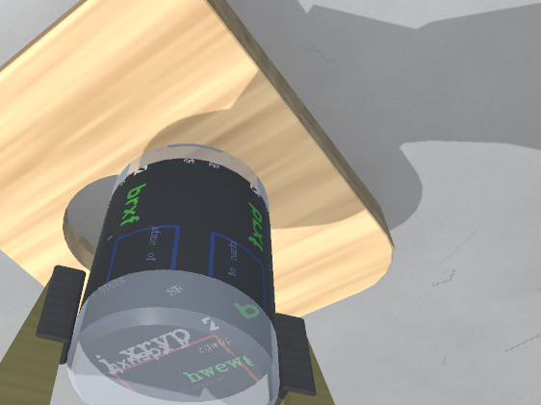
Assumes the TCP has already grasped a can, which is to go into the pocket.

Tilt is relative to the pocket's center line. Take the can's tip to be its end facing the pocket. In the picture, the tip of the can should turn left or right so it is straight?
left
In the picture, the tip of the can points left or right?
right
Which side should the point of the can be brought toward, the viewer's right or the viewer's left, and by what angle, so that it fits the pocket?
The viewer's left, 2.1°
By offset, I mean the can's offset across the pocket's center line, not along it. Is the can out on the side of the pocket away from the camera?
No
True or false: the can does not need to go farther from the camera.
False
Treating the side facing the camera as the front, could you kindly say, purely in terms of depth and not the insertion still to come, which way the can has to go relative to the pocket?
Toward the back
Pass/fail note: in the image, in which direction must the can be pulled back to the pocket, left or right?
Left
